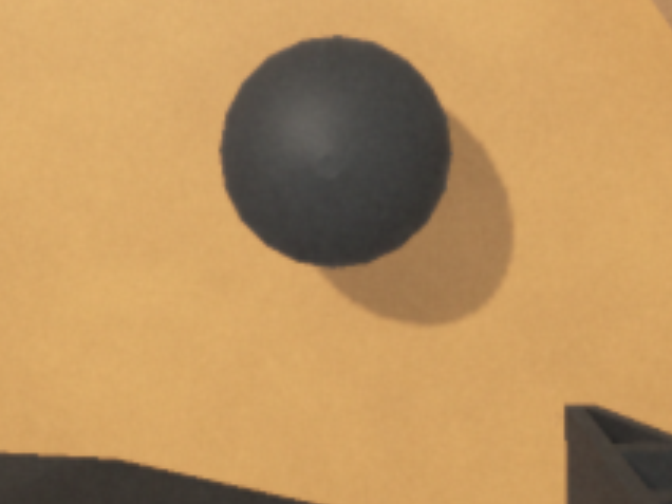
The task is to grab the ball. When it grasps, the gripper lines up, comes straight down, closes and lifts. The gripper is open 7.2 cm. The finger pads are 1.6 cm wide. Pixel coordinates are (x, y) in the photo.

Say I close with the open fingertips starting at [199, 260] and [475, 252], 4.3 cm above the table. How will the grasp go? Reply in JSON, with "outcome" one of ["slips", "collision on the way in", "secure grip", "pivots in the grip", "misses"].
{"outcome": "slips"}
